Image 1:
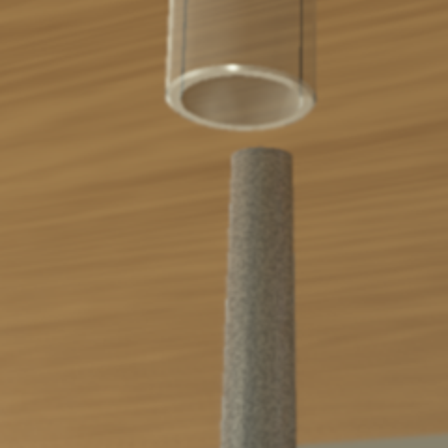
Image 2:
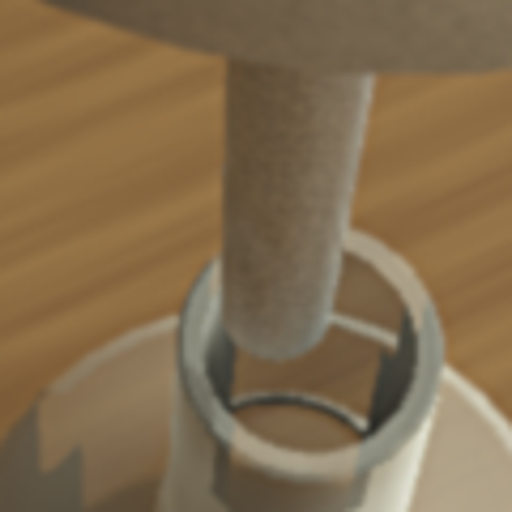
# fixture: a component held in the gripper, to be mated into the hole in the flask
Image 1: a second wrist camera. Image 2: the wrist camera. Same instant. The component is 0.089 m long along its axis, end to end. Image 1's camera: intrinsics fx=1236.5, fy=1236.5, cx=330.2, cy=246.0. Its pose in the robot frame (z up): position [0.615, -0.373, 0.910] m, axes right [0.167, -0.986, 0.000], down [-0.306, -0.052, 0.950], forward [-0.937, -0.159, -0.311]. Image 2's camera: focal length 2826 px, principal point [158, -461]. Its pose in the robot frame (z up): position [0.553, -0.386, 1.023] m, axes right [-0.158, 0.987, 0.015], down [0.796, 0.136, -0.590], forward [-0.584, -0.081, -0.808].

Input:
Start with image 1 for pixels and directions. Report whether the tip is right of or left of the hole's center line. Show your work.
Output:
Tip at [262, 157], hole at [241, 101]
Gap along the axis ≈ 6.7 mm
Pushed straight in, it lands at [263, 101]
Its miss has a component of 22.4 px right
Scale that way ≈ 8.95 px/mm
Offset = 22.4 / 8.95 = 2.5 mm
So: Right
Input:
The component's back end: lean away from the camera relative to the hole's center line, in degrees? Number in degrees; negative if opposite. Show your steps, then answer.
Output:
If it were straight, the component would be seen about 68° from end-on
It's seen about 71° from end-on
Its back end leans 71 - 68 = 3° farther from the camera, so its tip points closer to the camera
So: 3
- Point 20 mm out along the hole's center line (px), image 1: [237, 272]
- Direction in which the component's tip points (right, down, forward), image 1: [0.00, -0.97, 0.25]
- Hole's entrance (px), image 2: [310, 345]
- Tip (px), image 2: [275, 306]
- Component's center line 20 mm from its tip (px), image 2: [291, 152]
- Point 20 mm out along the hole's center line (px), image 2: [330, 219]
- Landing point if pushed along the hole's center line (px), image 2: [270, 346]
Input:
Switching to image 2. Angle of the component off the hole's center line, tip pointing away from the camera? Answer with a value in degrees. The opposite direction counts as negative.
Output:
-3
